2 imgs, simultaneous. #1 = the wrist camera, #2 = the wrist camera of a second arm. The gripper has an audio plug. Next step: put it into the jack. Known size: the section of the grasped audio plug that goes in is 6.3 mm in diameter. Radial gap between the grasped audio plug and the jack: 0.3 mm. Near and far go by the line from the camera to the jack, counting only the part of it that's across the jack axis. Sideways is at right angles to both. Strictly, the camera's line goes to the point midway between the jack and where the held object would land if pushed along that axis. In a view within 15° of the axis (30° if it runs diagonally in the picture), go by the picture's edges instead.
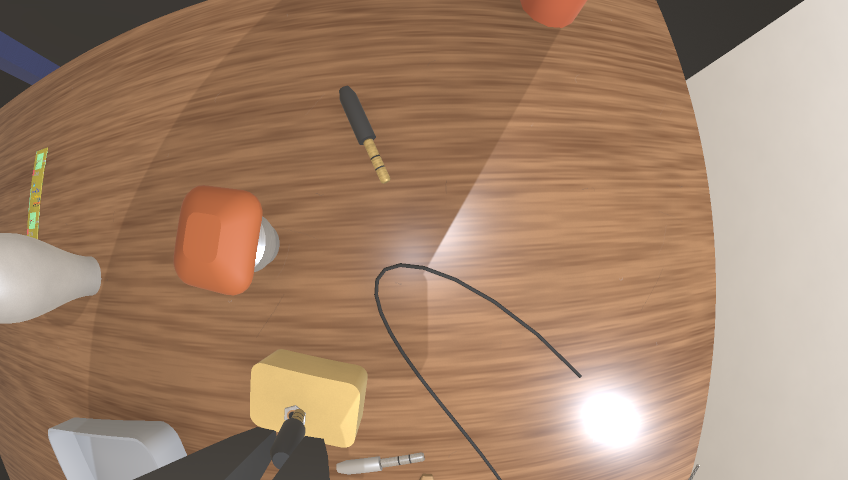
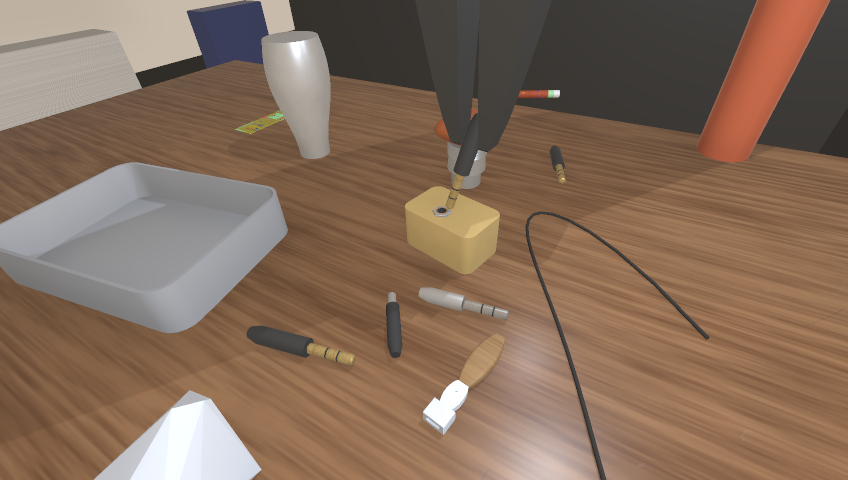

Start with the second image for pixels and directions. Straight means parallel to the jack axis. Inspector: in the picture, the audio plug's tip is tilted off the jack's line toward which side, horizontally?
Left
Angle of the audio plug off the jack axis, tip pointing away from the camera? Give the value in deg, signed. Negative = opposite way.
-2
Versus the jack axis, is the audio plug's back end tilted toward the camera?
no
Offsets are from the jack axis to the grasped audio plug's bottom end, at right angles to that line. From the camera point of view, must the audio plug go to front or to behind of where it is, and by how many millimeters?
To front, 1.0 mm
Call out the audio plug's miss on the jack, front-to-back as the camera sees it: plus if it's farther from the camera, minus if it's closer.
+1.0 mm
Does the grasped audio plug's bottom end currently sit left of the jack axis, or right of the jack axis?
right
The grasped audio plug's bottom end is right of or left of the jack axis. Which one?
right
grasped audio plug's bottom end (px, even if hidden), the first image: (299, 413)
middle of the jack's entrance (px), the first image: (294, 416)
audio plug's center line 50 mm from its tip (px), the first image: (288, 443)
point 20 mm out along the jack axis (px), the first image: (282, 432)
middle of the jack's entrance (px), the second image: (441, 210)
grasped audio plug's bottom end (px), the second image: (449, 207)
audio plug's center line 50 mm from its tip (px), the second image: (470, 145)
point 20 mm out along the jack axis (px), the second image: (441, 187)
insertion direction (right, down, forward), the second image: [0.03, 0.78, 0.63]
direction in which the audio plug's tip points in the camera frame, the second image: [-0.24, 0.77, 0.59]
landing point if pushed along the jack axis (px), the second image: (449, 209)
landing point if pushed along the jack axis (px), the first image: (300, 412)
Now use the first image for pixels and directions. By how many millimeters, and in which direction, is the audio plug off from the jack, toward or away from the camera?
5.3 mm toward the camera
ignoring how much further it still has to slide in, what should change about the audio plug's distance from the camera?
make it farther
